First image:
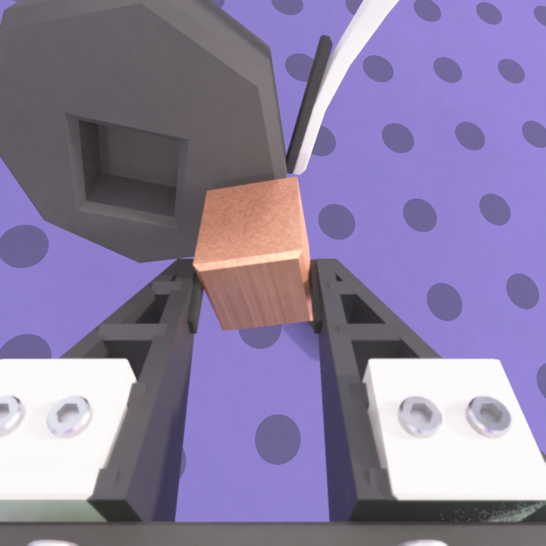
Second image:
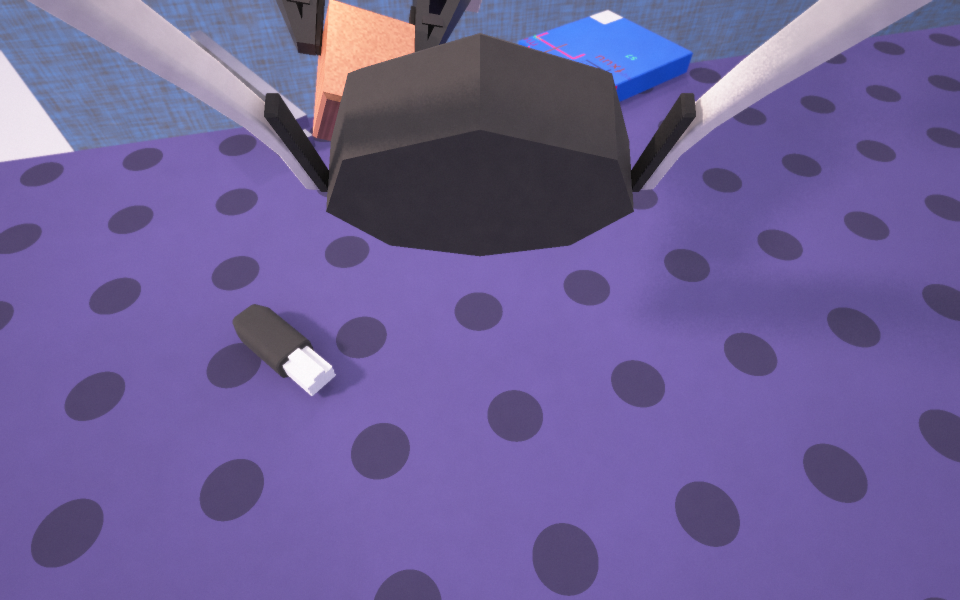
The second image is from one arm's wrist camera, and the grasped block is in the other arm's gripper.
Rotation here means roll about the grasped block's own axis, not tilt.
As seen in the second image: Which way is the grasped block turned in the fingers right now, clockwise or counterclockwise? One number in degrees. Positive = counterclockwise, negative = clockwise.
-11
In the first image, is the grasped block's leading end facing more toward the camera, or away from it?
Away
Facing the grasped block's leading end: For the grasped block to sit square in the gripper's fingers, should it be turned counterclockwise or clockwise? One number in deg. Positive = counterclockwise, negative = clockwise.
11
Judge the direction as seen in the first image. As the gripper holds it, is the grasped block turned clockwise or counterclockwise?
Counterclockwise
